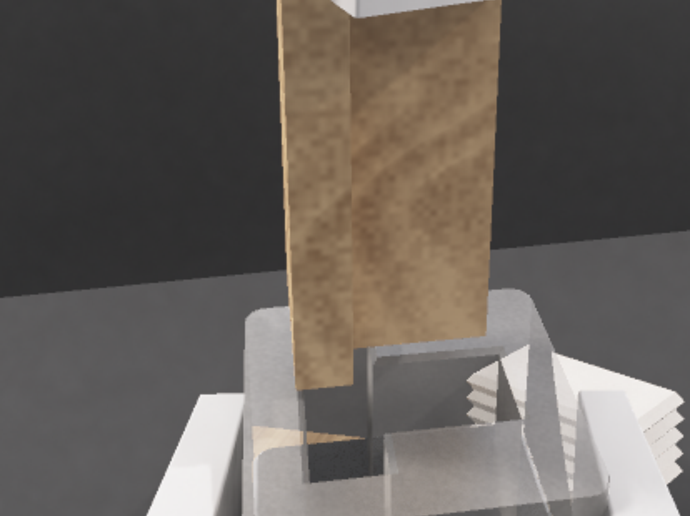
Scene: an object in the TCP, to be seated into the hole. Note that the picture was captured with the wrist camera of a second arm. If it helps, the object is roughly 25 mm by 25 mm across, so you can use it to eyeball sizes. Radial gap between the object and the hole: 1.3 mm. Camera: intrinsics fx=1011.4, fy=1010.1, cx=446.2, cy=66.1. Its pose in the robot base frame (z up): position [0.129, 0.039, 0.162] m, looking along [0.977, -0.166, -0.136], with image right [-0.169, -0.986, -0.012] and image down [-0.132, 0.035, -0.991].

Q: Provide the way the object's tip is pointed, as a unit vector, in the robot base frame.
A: [0.24, 0.00, -0.97]

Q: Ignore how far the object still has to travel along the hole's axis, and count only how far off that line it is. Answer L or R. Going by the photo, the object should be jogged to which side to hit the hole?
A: R

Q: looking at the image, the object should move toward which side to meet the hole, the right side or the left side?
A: the right side

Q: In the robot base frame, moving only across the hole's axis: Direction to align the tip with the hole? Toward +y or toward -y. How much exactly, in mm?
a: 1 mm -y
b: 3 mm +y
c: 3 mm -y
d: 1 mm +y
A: c

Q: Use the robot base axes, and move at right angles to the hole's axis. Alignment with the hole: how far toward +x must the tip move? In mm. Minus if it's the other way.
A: -4

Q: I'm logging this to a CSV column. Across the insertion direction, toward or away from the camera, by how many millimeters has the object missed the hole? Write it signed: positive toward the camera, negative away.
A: -4

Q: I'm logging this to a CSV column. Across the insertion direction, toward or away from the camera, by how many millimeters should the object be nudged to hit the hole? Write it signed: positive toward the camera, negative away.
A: 4

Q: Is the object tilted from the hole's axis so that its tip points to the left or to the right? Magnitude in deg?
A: 0 degrees

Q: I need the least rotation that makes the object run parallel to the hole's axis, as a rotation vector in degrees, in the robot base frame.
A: [0, 0, 0]

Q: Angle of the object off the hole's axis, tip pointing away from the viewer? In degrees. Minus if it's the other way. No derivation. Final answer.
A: 0

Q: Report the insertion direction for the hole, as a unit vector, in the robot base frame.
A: [0.23, 0.00, -0.97]
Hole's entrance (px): (409, 390)
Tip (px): (385, 319)
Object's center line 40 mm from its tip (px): (386, 37)
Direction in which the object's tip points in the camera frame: [-0.02, 0.93, 0.36]

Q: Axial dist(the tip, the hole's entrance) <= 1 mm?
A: No
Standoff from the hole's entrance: 9 mm
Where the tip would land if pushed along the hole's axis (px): (385, 372)
